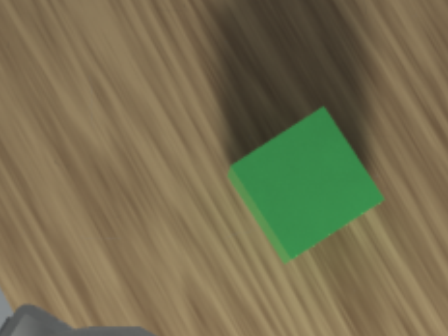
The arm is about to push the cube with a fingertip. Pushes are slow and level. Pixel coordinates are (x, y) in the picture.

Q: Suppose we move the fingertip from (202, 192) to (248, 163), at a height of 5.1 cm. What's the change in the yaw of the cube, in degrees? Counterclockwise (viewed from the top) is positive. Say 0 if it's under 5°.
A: -18
